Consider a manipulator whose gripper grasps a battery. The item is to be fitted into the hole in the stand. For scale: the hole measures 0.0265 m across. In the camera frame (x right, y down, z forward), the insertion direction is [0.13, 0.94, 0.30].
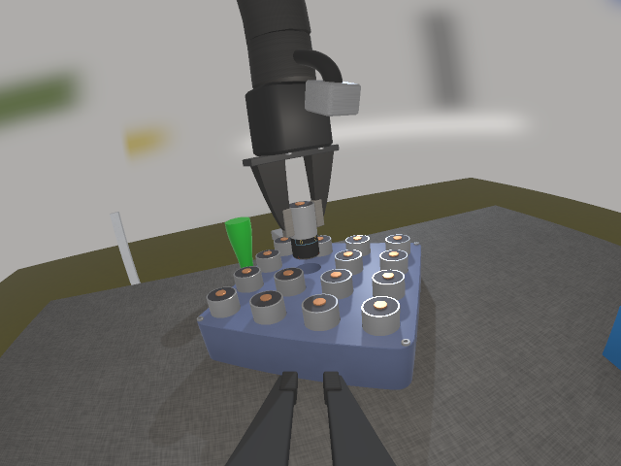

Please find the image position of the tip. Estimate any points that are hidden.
[306, 254]

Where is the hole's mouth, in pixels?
[307, 268]

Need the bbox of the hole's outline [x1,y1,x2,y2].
[294, 262, 321, 274]

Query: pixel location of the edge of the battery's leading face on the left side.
[292, 256]

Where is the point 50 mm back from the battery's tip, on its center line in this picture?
[300, 204]

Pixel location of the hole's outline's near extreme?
[308, 273]

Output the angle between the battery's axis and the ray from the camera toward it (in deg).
68°

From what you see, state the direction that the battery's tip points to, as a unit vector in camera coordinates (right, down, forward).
[0.11, 0.94, 0.31]

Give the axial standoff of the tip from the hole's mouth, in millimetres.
16.7 mm

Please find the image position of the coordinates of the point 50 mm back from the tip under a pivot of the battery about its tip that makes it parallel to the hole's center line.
[298, 204]

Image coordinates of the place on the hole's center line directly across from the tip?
[305, 253]

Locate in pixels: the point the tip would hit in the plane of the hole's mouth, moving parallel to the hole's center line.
[308, 270]

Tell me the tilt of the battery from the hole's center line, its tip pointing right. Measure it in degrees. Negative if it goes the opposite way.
-1

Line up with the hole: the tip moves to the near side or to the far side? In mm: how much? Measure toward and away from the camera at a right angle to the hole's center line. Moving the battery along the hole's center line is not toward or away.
Hard to tell from this view: somewhere between 2.0 mm to the far side and 13.0 mm to the far side. I'd look again from closer, or from another side.
